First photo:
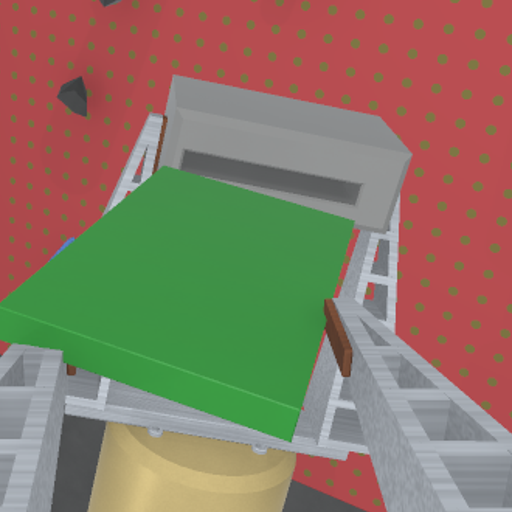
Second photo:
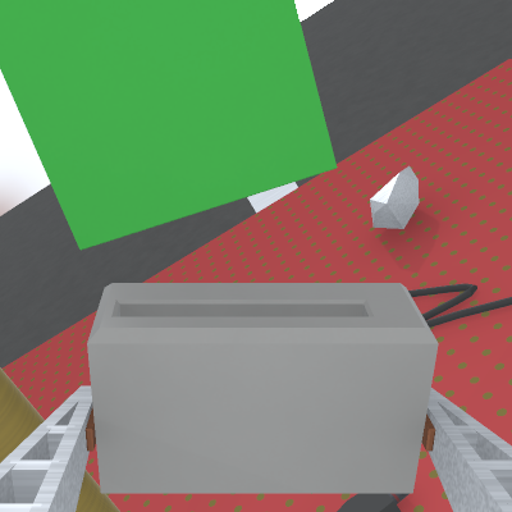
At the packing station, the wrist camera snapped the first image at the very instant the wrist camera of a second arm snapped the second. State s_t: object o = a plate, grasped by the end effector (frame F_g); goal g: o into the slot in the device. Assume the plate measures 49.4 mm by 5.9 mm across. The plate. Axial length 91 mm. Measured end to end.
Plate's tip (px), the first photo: (254, 202)
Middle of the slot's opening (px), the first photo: (271, 179)
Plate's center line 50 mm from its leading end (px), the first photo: (204, 275)
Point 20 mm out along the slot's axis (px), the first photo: (281, 207)
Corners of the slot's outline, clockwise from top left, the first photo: (184, 151), (362, 185), (355, 206), (179, 172)
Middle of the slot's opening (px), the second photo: (242, 307)
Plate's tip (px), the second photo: (205, 205)
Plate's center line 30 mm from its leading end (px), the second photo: (149, 43)
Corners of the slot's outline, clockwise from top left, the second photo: (119, 300), (363, 300), (369, 315), (115, 315)
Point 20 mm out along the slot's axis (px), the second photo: (244, 212)
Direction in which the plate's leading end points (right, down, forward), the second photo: [0.31, 0.85, 0.42]
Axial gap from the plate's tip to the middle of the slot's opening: 21.2 mm
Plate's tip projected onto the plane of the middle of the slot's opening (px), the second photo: (205, 307)
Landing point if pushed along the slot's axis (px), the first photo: (245, 173)

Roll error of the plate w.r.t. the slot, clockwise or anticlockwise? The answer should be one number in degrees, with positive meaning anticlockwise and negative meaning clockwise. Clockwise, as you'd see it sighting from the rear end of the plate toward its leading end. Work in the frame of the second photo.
+1

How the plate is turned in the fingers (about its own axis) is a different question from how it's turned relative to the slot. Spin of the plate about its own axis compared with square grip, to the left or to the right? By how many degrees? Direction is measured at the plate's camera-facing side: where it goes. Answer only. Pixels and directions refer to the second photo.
Left, 11 degrees

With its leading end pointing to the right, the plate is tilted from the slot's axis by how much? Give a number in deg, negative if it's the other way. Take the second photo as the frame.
+18

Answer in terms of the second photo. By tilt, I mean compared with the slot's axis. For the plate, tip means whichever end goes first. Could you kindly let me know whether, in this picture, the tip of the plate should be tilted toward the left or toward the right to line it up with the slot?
The tip should be tilted toward the left.
